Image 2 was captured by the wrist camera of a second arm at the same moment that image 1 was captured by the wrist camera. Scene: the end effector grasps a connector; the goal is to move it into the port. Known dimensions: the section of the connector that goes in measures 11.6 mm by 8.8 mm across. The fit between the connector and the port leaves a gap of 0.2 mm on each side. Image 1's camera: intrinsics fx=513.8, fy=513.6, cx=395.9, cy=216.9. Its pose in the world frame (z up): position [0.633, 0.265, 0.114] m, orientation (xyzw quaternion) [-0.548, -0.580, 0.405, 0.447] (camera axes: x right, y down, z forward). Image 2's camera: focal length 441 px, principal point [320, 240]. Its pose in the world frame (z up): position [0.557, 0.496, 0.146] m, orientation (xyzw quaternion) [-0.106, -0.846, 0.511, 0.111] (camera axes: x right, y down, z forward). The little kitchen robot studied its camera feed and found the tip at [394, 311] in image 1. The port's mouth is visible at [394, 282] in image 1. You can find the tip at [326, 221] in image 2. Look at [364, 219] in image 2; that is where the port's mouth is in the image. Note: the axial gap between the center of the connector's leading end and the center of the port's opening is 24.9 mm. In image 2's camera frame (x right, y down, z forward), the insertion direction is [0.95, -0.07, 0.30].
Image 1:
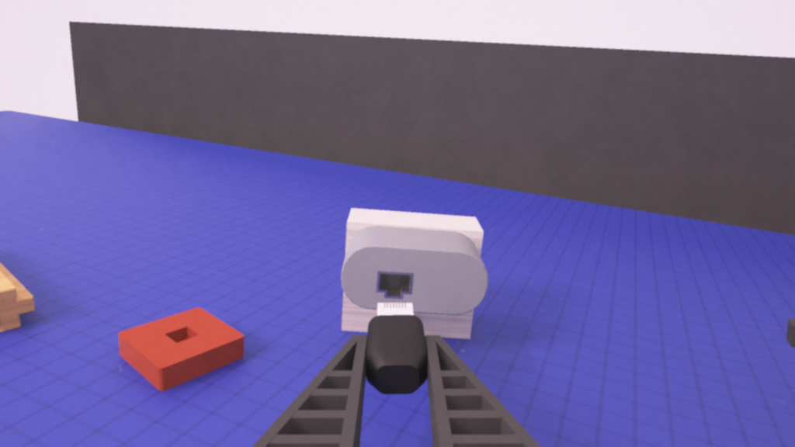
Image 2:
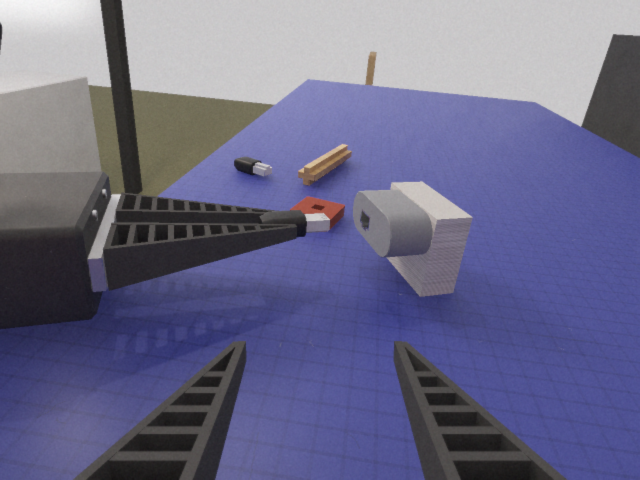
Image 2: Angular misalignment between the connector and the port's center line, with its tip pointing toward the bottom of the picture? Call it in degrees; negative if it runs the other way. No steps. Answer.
0
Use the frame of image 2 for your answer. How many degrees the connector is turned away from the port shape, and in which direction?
4° counterclockwise
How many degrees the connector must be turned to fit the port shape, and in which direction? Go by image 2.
4° clockwise
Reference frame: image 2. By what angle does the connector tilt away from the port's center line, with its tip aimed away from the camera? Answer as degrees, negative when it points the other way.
+1
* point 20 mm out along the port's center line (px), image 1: [394, 305]
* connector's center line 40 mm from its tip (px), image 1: [397, 379]
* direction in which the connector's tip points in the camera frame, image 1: [-0.02, -0.27, 0.96]
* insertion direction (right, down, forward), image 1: [0.00, -0.27, 0.96]
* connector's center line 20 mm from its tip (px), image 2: [294, 223]
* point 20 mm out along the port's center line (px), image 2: [334, 221]
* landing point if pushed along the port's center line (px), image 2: [365, 219]
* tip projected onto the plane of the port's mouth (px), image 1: [395, 282]
